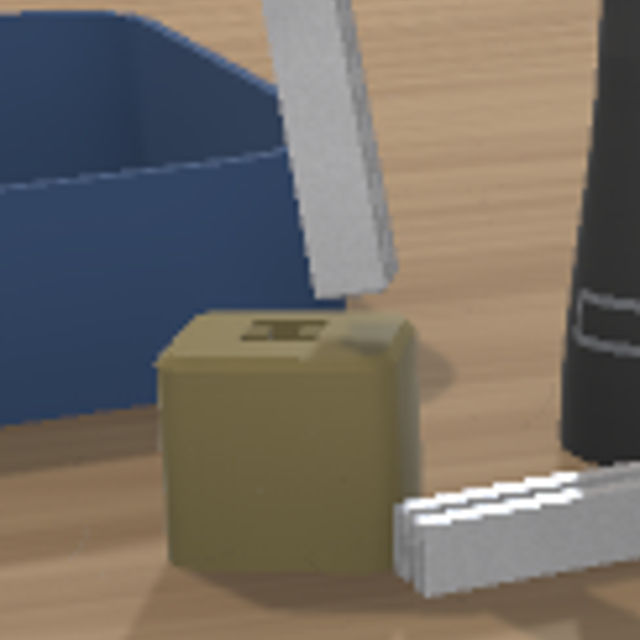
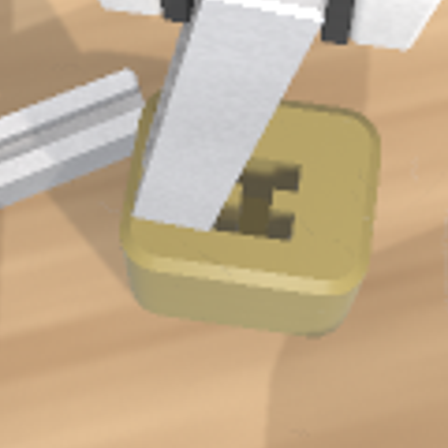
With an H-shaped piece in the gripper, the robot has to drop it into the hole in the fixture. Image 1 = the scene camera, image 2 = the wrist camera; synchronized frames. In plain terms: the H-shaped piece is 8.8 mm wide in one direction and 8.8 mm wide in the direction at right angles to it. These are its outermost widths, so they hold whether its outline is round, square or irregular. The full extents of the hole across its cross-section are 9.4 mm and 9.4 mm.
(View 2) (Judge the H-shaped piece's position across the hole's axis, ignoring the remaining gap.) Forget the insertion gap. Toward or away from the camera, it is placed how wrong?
Too much toward the camera
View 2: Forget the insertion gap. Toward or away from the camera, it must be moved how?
Away from the camera
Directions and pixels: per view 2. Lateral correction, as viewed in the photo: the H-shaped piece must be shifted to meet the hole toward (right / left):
Right
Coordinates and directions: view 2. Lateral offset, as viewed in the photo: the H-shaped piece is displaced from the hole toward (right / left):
Left
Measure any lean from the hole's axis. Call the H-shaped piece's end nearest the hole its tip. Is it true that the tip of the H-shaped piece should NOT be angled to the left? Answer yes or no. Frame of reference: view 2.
yes
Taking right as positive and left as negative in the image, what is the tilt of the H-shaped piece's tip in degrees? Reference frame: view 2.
-7°
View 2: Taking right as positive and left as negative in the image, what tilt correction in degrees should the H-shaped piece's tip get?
7°
